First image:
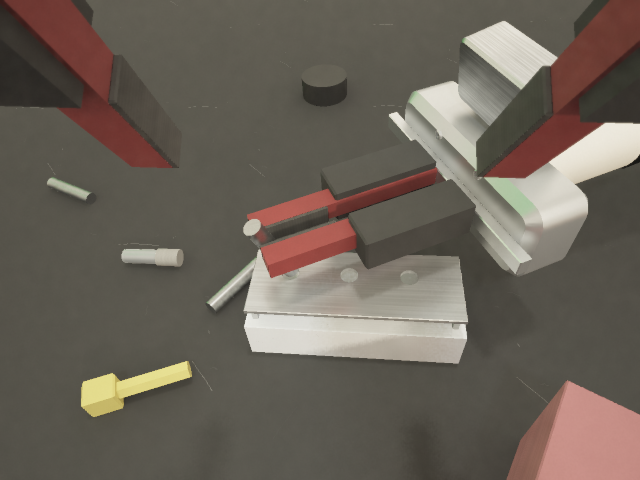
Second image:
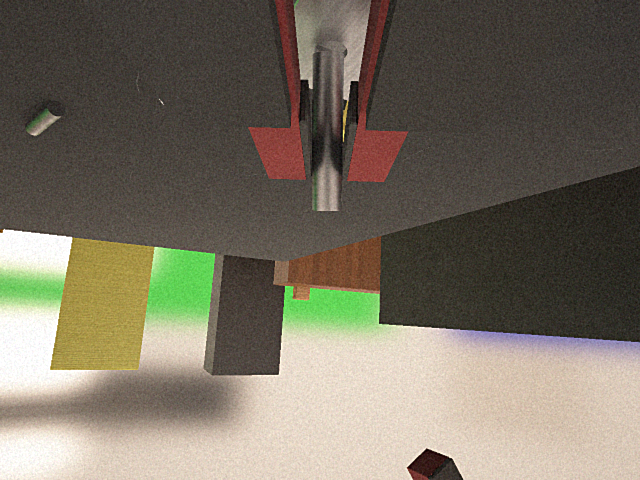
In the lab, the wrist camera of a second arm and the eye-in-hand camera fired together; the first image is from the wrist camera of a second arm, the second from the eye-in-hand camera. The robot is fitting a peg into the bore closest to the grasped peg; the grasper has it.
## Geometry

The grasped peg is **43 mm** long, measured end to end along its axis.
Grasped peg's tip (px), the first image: (291, 269)
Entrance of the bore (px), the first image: (290, 272)
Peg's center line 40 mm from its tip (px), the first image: (255, 230)
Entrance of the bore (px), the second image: (330, 51)
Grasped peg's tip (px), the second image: (328, 55)
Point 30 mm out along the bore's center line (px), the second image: (325, 152)
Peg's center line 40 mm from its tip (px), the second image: (326, 199)
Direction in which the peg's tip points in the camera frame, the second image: [0.01, -0.99, -0.17]
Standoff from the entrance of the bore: 2 mm
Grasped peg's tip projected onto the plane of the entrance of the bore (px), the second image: (328, 49)
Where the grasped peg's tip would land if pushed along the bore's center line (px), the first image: (291, 271)
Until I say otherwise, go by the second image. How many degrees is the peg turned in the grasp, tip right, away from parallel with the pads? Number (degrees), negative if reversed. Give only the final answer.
-1.2
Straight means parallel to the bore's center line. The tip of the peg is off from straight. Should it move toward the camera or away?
away
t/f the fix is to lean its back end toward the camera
true
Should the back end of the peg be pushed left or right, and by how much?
Left, 2.7°
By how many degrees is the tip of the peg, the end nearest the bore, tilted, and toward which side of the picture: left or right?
2.7° to the left
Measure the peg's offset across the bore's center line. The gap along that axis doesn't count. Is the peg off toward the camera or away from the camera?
toward the camera
